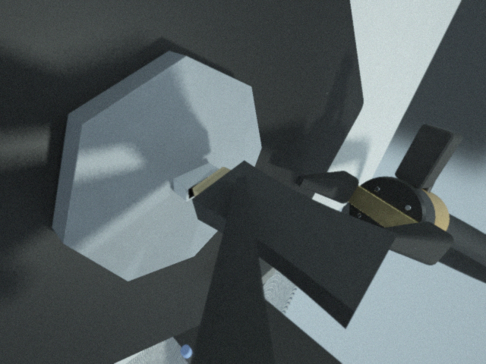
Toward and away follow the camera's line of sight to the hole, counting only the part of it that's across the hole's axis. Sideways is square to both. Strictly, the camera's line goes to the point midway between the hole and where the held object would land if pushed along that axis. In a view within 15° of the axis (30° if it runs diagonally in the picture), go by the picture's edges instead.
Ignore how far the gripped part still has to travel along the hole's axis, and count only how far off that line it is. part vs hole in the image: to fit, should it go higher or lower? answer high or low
low
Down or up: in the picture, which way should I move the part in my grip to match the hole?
down
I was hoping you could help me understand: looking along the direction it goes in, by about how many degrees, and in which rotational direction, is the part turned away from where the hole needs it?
11° counterclockwise
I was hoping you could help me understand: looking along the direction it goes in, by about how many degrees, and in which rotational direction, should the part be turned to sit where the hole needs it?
11° clockwise
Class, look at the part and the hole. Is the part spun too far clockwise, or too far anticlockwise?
anticlockwise
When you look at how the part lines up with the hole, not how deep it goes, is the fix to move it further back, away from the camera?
Yes
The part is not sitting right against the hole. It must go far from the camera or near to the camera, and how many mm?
Far from the camera, by 3 mm.
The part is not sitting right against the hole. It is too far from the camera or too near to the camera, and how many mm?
Too near to the camera, by 3 mm.
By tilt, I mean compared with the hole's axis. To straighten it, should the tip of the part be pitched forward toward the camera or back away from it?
The tip should be pitched forward toward the camera.
